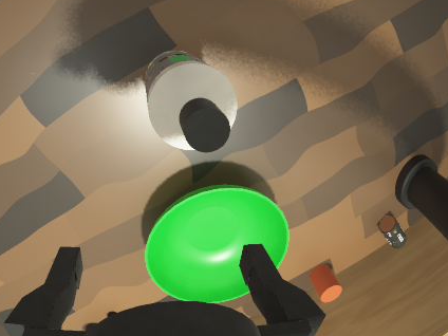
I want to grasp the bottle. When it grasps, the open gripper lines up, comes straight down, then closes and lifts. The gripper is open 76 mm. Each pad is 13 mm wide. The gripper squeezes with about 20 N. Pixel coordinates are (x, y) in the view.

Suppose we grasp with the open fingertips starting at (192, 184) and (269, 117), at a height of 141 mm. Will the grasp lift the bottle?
No.
